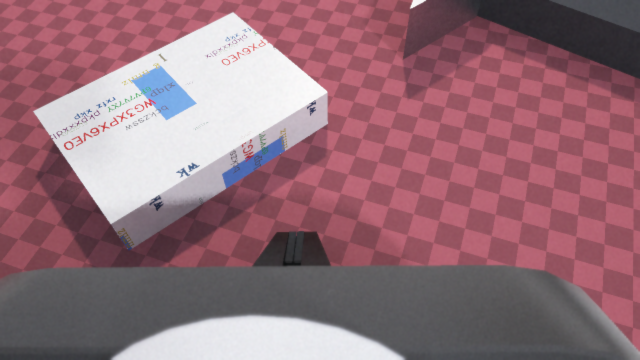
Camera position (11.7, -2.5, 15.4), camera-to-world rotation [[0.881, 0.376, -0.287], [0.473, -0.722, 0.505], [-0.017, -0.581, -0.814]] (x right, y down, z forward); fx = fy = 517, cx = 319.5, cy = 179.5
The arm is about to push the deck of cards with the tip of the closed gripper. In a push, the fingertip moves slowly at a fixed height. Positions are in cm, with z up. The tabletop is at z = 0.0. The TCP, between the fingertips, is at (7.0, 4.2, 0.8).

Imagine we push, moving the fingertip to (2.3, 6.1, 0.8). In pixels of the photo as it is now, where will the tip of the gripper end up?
(212, 144)

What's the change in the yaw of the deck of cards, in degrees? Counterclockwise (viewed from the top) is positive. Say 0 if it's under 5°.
0

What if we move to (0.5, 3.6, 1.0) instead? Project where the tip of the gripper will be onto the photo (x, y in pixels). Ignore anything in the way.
(127, 171)

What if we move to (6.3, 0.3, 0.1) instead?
(213, 341)

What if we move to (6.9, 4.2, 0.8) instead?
(294, 237)
